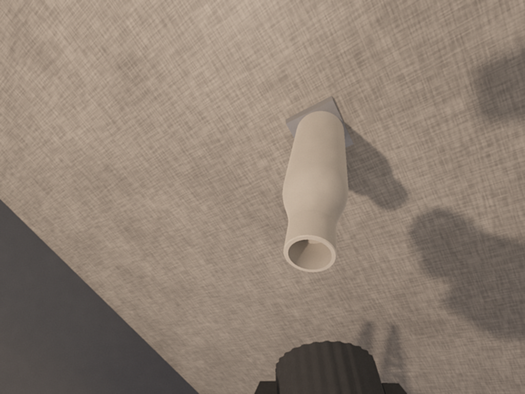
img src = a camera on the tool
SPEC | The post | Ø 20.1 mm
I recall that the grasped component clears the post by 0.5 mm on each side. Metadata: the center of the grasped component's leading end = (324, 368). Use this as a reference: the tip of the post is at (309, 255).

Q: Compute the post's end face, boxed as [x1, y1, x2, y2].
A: [284, 236, 335, 272]

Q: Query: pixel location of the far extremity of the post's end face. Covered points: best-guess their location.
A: (309, 271)

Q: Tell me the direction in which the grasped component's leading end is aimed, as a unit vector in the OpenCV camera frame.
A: [0.01, -0.55, 0.83]

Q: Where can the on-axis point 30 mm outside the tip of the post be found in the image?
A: (303, 329)

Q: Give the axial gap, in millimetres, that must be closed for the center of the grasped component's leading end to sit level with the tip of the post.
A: 39.6 mm

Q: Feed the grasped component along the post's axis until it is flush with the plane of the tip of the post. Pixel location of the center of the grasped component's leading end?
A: (326, 258)

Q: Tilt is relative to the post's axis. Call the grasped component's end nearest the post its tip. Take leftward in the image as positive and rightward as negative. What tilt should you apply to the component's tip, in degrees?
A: -10°

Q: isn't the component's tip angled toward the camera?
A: no

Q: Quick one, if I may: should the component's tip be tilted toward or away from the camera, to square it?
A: Toward

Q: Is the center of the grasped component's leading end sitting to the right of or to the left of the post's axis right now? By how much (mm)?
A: 6.5 mm right

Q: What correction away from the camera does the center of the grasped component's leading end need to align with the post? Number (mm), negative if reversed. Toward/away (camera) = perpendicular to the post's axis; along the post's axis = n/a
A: -0.7

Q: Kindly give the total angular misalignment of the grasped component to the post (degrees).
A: 11
